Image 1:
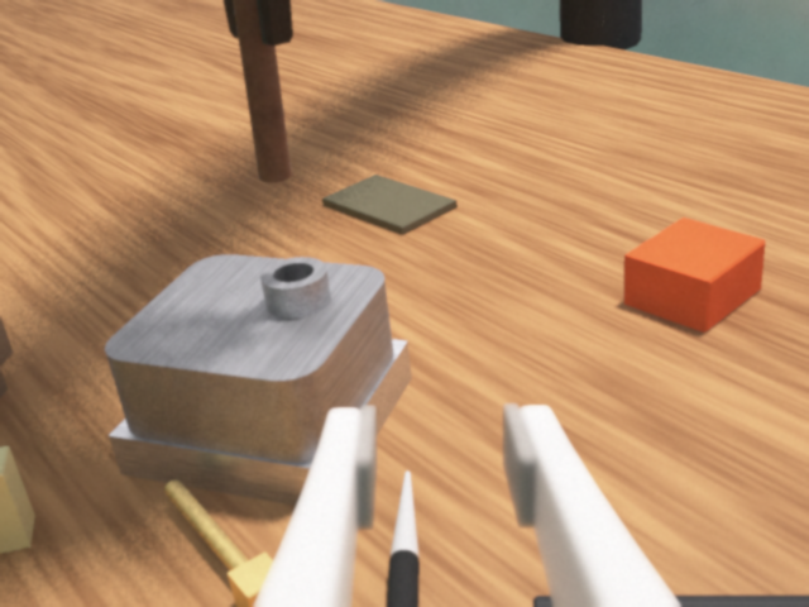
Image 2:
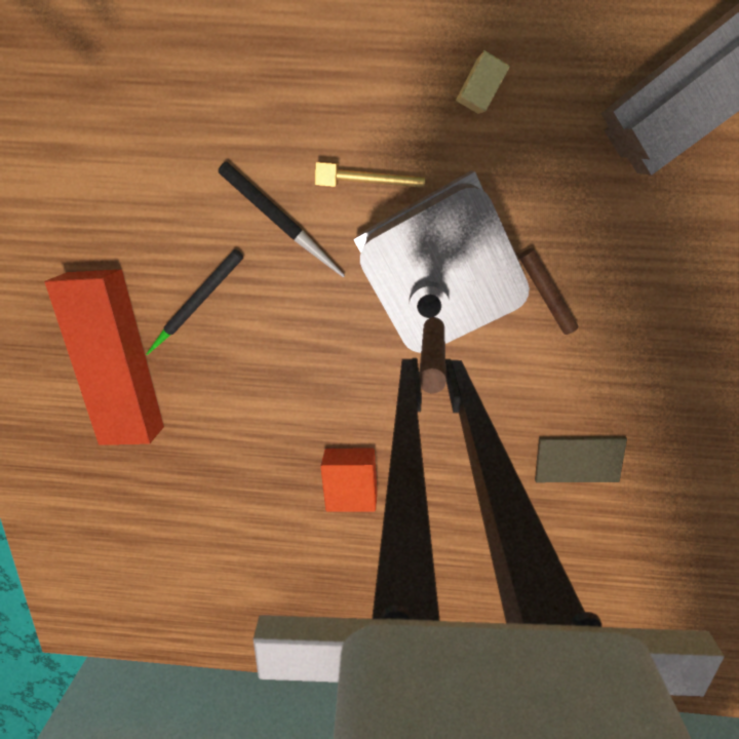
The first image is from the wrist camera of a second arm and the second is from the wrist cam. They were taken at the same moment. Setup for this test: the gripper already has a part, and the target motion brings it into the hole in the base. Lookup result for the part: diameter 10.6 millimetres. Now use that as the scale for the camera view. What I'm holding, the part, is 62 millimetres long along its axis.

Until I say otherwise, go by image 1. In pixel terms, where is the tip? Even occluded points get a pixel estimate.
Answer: (275, 175)
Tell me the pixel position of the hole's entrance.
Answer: (293, 272)
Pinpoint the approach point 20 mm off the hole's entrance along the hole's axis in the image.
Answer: (283, 218)
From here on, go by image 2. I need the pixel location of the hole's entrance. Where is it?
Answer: (429, 306)
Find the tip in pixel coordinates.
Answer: (433, 327)
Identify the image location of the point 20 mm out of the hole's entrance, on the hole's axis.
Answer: (430, 317)
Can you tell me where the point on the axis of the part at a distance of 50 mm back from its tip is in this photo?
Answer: (432, 368)
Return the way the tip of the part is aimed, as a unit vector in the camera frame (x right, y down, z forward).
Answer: [0.12, -0.41, 0.90]
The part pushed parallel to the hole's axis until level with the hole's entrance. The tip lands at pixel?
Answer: (430, 306)
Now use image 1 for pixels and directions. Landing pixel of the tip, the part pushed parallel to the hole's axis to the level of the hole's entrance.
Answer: (292, 271)
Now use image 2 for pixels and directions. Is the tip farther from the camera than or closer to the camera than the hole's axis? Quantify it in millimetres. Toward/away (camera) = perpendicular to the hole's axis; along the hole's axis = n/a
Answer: 0 mm
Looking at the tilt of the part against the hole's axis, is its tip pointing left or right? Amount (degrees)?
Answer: right, 4°
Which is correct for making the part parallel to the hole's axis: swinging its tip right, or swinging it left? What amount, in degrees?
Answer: left, 4°
